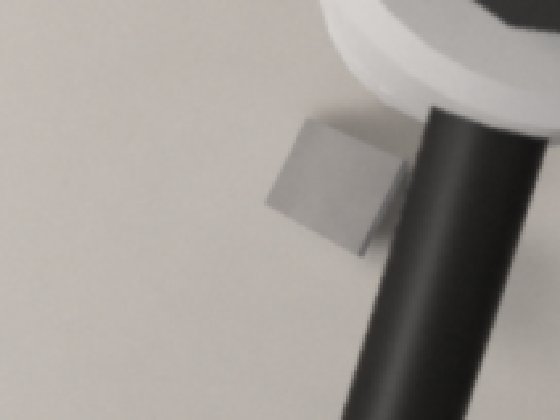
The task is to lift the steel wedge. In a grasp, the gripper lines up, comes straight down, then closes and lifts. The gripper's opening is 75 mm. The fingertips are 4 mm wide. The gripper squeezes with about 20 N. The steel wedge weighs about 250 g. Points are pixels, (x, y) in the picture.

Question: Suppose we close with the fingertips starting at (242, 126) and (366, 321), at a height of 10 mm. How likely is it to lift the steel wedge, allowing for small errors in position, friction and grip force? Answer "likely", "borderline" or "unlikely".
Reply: unlikely
